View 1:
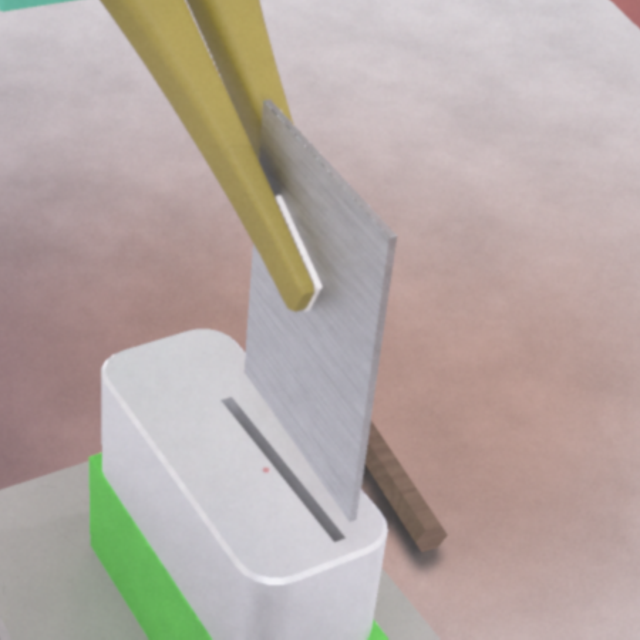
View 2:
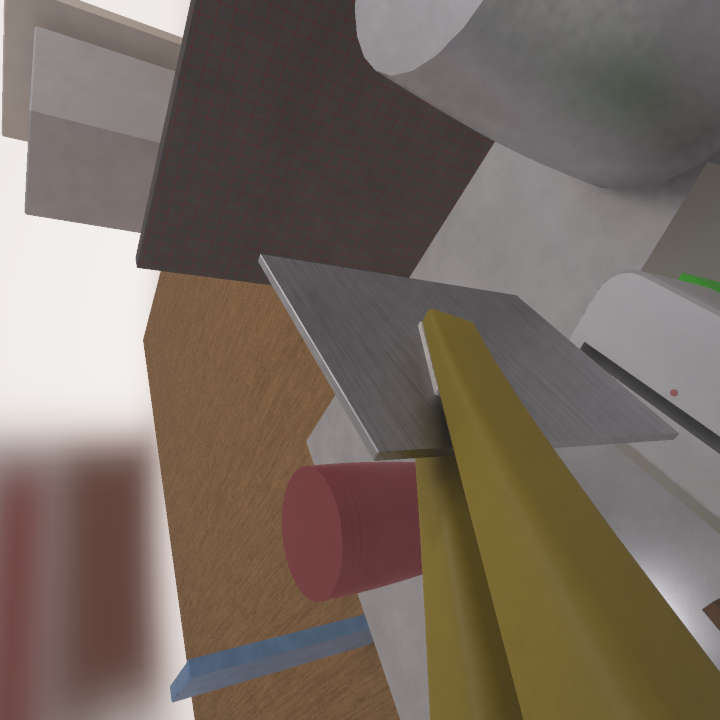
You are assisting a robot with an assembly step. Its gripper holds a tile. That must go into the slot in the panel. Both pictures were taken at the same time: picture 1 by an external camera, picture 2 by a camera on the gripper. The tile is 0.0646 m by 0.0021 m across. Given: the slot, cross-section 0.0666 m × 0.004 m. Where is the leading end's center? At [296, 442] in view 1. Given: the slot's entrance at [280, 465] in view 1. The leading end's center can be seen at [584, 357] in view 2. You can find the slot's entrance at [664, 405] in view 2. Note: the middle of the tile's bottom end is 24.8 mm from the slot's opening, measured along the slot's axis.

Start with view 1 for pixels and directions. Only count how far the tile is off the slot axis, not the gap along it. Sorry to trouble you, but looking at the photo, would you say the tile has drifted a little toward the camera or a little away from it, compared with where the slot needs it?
toward
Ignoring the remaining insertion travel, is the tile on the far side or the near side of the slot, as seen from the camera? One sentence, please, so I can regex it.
It is on the near side.
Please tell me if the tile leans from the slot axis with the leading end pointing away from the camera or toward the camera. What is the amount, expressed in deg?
0°
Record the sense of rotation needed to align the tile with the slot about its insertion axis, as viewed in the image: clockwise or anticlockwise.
anticlockwise
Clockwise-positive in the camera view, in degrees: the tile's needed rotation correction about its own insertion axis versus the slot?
-4°
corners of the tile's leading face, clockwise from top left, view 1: [245, 373], [251, 372], [355, 518], [348, 520]
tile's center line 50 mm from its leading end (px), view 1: [311, 297]
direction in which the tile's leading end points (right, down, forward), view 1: [-0.03, 0.79, 0.61]
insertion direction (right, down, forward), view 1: [-0.03, 0.79, 0.61]
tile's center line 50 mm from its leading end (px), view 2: [455, 347]
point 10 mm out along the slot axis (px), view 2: [646, 406]
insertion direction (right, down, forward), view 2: [0.84, 0.05, 0.53]
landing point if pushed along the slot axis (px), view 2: [632, 360]
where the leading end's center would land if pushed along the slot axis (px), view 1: [290, 506]
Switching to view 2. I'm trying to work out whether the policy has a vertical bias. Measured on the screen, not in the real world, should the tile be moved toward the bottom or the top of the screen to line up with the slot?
Bottom
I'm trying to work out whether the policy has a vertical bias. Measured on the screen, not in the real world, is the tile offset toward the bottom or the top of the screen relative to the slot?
Top
